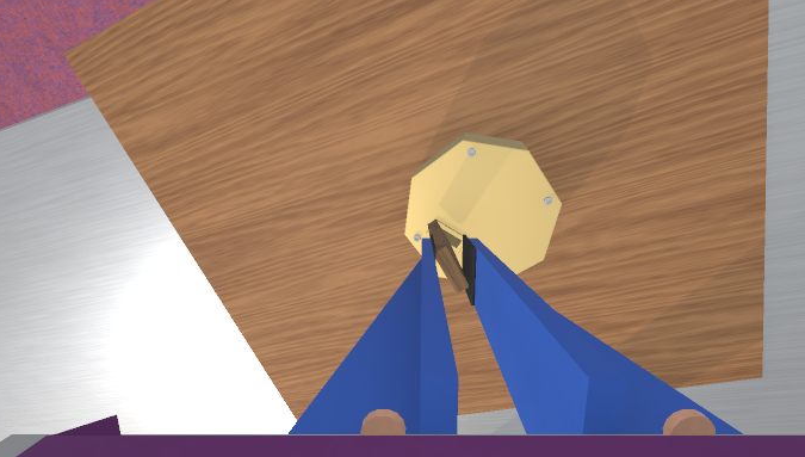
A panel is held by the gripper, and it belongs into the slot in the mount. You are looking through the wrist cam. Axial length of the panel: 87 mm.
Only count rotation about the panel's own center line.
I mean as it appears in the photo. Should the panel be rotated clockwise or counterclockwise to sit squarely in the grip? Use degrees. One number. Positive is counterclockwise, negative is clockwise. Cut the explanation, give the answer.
-30

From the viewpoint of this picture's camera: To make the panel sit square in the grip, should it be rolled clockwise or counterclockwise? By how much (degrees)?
Clockwise, 30 degrees

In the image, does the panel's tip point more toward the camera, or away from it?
Away
